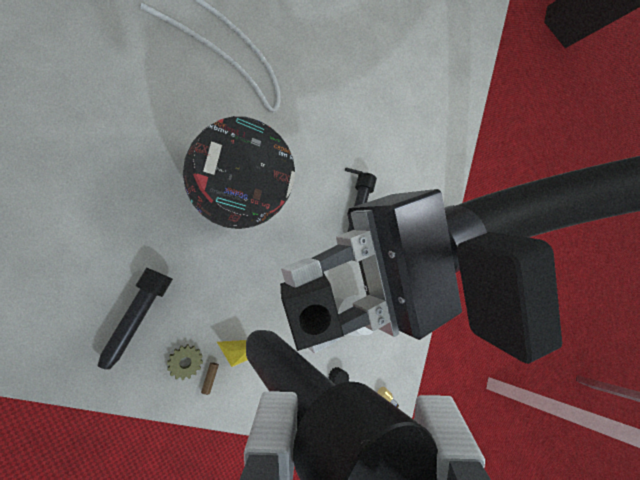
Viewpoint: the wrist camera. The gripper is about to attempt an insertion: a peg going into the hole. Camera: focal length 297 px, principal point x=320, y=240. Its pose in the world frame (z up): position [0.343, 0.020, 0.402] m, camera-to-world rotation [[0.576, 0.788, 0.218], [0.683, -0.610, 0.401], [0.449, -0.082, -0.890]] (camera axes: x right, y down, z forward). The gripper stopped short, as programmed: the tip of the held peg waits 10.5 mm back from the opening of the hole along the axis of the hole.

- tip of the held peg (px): x=257, y=341
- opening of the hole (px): x=315, y=319
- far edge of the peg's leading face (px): x=259, y=353
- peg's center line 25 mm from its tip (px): x=272, y=358
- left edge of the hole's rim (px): x=298, y=321
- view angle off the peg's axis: 25°
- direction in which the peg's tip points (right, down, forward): [-0.47, -0.01, 0.88]
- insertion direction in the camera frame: [-0.15, -0.16, 0.98]
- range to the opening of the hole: 18.2 cm
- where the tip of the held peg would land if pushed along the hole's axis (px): x=258, y=332
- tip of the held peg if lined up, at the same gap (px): x=317, y=327
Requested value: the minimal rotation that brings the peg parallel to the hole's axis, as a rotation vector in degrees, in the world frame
[20, -5, -2]
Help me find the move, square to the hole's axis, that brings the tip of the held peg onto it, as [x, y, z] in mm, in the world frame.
[14.4, 27.8, 11.7]
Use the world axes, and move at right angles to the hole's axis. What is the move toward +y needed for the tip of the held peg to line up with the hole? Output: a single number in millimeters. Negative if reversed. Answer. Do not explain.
27.8
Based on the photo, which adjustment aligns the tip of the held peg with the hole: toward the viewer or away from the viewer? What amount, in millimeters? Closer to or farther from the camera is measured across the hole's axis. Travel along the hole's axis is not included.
3.5 mm toward
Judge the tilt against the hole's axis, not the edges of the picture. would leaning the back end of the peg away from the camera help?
yes
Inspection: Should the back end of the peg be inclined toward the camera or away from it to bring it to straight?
The back end should be inclined 6° away from the camera.
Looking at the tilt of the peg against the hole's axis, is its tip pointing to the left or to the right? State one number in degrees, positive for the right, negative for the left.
-20
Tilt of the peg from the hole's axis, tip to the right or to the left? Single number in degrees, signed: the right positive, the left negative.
-20
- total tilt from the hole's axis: 21°
